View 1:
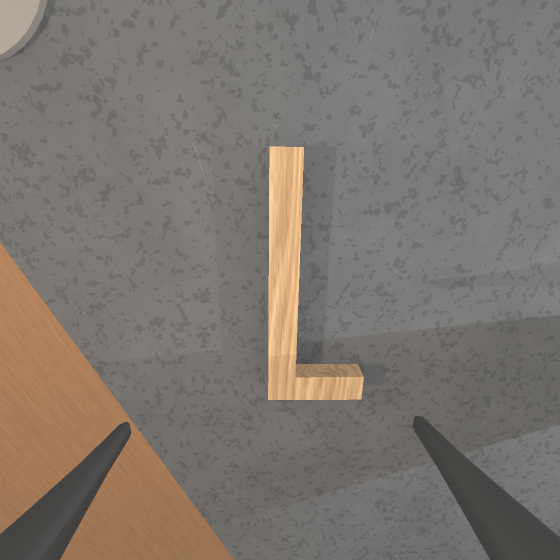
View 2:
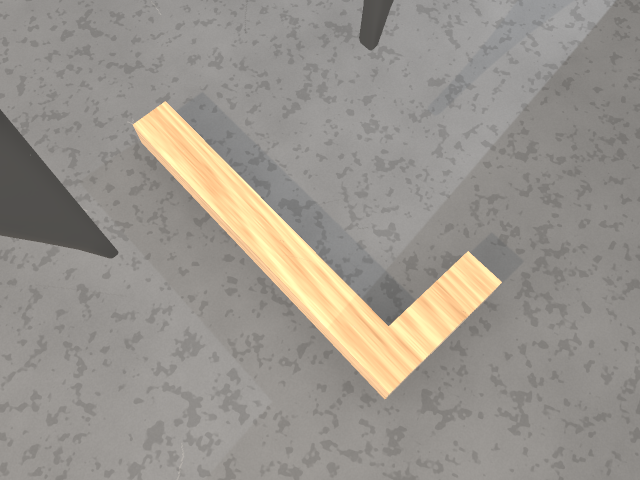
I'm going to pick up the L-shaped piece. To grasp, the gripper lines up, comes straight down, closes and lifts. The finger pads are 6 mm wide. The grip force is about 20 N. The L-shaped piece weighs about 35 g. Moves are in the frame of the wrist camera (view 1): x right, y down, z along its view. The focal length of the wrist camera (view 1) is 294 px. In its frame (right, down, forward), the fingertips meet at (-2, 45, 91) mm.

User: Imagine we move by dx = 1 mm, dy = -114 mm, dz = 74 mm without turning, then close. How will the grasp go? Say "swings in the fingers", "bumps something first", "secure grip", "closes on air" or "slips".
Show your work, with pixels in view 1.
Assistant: Open fingertips: (200, 156) and (356, 157)
Their height above the table: 5 mm
Way in: clear.
The fingers overlap it by 10 mm from their tips.
Width at the pads: 17 mm
Once gripped, the pads press on it head-on.
Weight: about 35 g
Center of mass: (293, 309), 92 mm horizontally from the middle of where it's gripped
The pads can hold that.
Answer: secure grip
